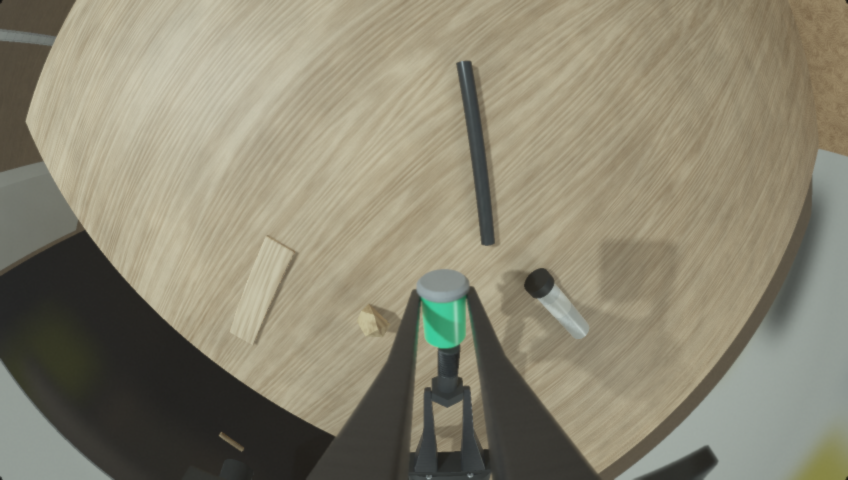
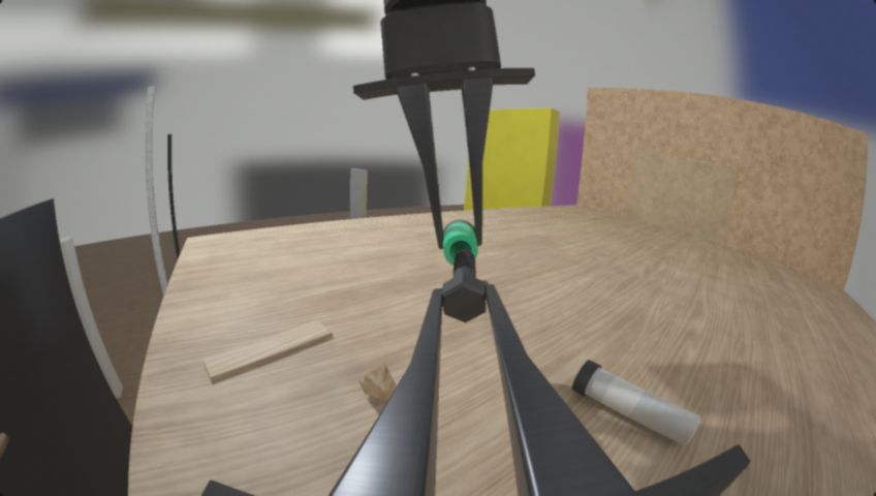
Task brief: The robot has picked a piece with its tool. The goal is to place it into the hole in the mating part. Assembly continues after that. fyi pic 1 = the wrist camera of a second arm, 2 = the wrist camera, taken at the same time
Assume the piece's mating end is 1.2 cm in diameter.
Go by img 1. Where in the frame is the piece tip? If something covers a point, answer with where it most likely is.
(449, 345)
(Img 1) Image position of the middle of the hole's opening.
(445, 333)
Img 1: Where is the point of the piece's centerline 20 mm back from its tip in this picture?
(448, 369)
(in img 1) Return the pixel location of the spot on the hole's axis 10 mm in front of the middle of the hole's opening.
(445, 348)
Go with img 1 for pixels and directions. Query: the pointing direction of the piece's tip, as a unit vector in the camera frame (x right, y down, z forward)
[-0.02, -0.89, -0.45]
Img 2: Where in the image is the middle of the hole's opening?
(460, 251)
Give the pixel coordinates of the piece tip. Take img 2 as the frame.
(464, 258)
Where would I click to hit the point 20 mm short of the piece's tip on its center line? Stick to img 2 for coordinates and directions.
(464, 276)
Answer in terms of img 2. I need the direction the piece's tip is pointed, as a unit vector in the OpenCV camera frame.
[0.08, -0.41, 0.91]
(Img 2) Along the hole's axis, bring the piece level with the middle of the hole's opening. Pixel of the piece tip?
(464, 252)
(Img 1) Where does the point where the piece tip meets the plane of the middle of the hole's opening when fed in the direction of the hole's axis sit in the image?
(448, 332)
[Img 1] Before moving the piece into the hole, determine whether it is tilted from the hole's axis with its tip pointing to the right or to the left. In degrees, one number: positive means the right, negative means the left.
3
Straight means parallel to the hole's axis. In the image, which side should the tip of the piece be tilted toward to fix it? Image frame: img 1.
Left
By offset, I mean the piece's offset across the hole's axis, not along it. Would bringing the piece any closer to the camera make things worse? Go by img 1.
No
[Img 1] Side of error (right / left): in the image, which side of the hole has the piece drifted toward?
Right
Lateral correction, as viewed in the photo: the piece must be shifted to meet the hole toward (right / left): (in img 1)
Left
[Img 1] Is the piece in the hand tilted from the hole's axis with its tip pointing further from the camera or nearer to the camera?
nearer
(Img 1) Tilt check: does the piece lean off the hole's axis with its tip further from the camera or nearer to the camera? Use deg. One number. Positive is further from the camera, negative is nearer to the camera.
-4
